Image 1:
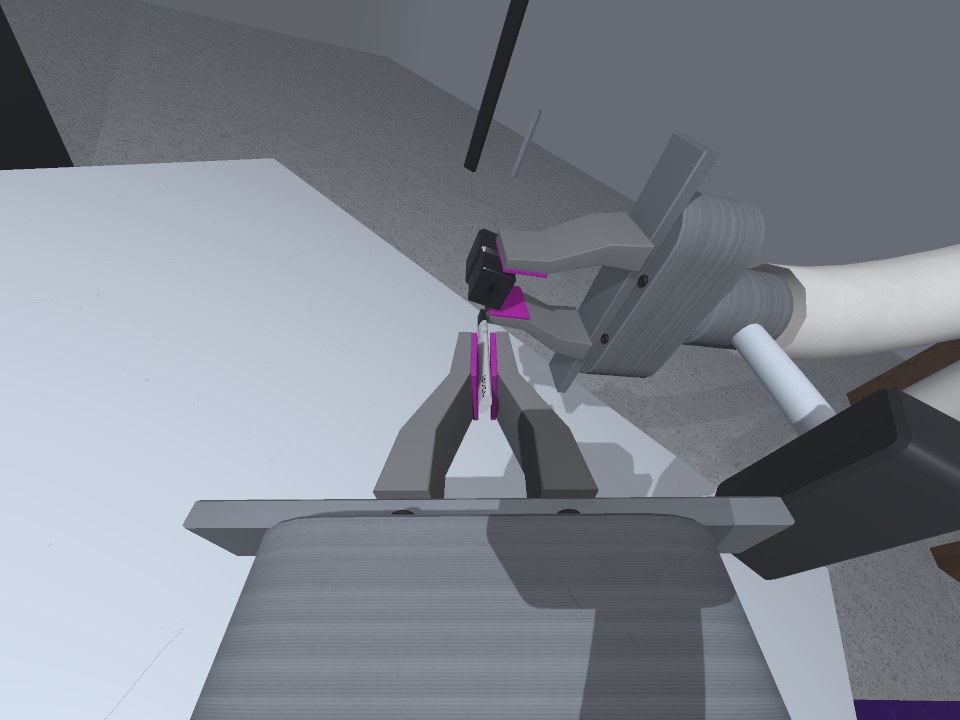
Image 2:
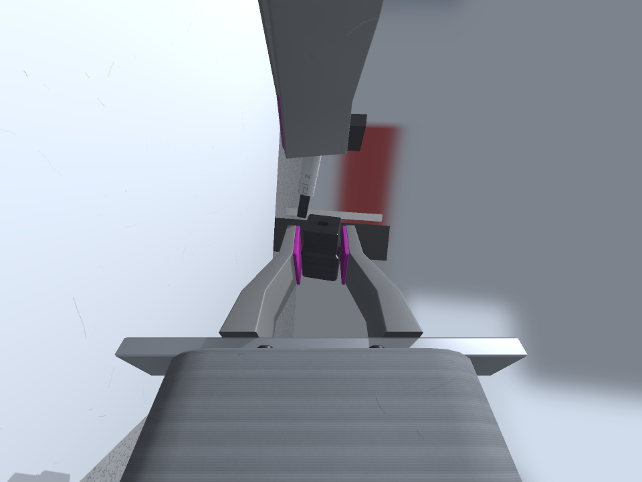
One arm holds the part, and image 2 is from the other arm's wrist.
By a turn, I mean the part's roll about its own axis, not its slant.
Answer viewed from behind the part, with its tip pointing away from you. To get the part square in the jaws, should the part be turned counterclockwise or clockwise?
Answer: counterclockwise
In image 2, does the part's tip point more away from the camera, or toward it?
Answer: away
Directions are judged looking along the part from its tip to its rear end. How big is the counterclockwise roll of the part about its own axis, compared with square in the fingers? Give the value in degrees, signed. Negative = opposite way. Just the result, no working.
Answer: 21
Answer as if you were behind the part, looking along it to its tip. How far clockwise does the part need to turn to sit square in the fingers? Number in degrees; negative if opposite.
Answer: -21
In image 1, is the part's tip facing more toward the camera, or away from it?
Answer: away
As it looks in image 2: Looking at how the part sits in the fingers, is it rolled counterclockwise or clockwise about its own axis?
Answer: clockwise
